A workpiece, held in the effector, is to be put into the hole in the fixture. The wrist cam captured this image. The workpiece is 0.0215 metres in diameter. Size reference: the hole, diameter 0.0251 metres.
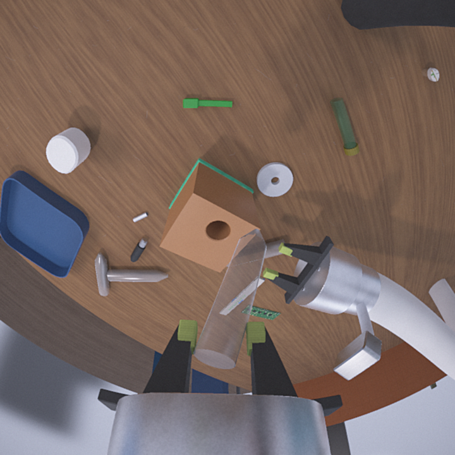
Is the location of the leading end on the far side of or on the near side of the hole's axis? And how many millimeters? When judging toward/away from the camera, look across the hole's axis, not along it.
Near side, 28 mm
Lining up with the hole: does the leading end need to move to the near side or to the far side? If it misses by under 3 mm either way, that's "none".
Far side
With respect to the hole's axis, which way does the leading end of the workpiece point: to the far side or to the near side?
Far side
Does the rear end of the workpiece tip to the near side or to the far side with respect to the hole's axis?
Near side
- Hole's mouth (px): (218, 231)
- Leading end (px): (256, 231)
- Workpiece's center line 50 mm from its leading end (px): (242, 275)
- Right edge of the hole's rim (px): (230, 230)
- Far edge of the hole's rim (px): (219, 240)
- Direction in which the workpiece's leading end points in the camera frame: [0.27, -0.55, 0.79]
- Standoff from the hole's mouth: 40 mm
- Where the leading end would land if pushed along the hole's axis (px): (251, 204)
